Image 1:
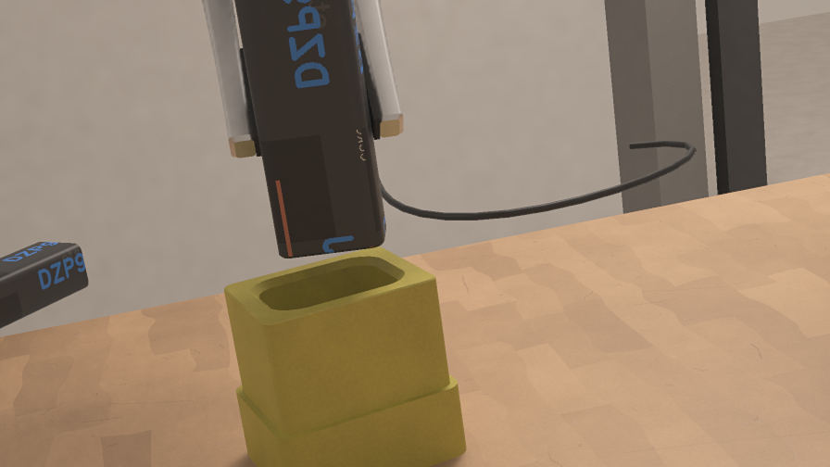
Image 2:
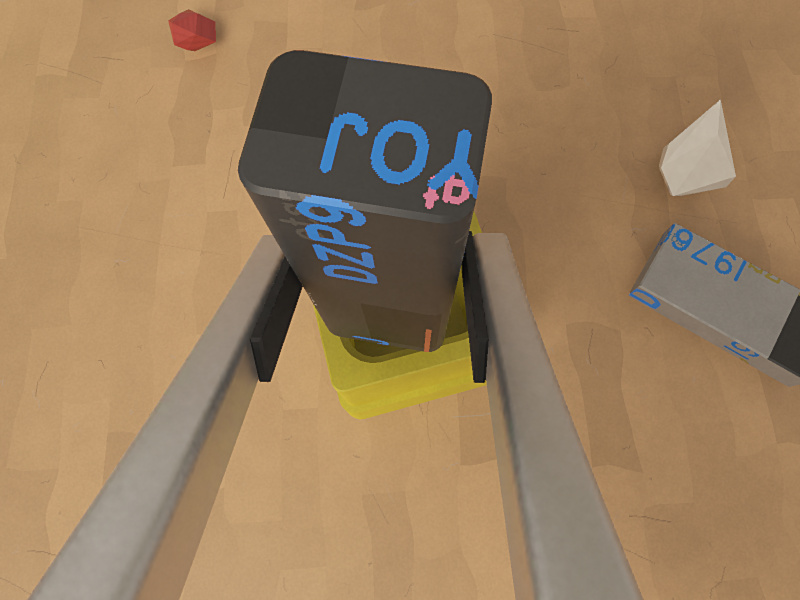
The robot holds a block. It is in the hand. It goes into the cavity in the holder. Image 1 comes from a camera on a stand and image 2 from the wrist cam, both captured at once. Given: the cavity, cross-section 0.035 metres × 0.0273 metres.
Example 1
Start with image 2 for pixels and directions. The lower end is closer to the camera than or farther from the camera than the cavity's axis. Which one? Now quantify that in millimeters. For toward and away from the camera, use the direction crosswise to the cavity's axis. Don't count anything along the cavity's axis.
5 mm closer
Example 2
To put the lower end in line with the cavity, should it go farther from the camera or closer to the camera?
farther
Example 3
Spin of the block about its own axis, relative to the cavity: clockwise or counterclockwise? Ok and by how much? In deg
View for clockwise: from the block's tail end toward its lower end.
26° clockwise
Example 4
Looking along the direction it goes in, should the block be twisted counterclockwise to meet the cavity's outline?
Yes.
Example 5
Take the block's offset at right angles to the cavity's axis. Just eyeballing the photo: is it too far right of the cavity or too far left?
It's too far left.
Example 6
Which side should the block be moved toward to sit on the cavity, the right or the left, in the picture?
right
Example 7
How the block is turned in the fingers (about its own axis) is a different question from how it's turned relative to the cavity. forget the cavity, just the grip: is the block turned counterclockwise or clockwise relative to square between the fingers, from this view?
clockwise
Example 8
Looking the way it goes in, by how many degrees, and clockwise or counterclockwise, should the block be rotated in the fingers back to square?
It should be rotated 10° counterclockwise back to square.
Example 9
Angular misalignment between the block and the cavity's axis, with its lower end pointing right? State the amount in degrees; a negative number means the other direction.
0
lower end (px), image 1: [334, 242]
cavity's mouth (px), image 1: [327, 281]
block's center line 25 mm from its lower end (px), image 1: [319, 154]
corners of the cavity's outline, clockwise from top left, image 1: [251, 285], [366, 255], [405, 277], [282, 311]
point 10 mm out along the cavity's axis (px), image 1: [321, 246]
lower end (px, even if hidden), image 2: [390, 303]
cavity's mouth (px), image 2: [406, 294]
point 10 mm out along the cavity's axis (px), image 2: [406, 281]
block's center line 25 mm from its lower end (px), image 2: [385, 266]
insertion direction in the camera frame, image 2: [0.02, 0.30, 0.95]
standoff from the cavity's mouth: 9 mm
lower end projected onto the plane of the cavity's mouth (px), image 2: [391, 313]
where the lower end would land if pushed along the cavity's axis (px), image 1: [339, 273]
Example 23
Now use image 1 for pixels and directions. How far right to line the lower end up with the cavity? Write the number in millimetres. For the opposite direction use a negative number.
-4
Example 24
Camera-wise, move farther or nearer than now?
Nearer
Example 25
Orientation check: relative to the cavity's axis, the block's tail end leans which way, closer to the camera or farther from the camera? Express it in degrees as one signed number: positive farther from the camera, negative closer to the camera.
0
